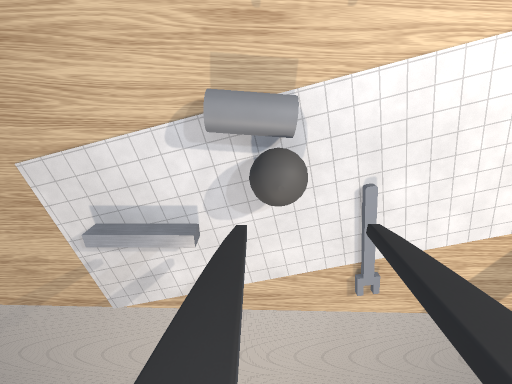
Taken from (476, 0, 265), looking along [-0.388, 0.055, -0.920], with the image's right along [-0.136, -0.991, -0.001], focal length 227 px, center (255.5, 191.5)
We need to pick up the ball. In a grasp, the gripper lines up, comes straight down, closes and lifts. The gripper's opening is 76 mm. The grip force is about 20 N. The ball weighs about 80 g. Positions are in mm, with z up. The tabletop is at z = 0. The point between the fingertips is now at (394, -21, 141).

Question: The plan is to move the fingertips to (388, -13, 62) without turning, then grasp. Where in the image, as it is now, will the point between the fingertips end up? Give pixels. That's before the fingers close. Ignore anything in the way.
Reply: (282, 190)

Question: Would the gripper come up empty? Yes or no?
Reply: Yes

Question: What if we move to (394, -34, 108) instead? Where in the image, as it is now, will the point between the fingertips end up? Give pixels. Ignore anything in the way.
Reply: (314, 203)

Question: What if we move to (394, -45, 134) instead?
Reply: (341, 218)
